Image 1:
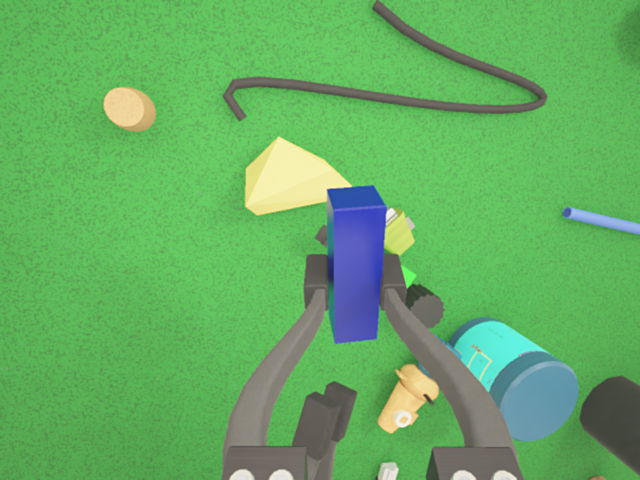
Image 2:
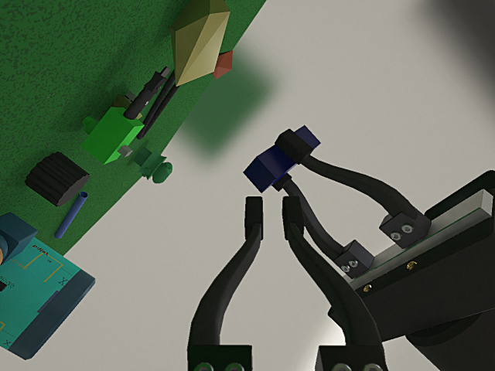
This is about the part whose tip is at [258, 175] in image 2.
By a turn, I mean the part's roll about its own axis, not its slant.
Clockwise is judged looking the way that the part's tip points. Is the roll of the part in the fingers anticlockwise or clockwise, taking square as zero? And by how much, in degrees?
Anticlockwise, 8°

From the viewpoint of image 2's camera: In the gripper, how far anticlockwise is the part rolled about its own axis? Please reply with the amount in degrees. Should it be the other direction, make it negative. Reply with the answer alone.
-8

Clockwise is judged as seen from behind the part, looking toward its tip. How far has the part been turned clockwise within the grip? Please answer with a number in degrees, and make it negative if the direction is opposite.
-8
